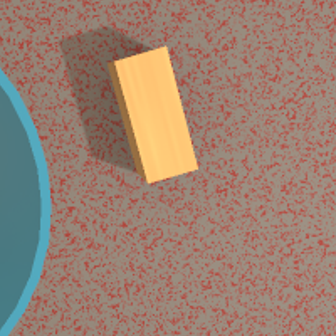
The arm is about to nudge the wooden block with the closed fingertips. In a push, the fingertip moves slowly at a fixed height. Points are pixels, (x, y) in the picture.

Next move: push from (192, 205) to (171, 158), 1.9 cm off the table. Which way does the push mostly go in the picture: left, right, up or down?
up

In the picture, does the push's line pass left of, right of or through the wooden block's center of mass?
Through it

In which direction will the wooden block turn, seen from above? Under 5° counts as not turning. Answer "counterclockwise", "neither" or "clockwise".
neither
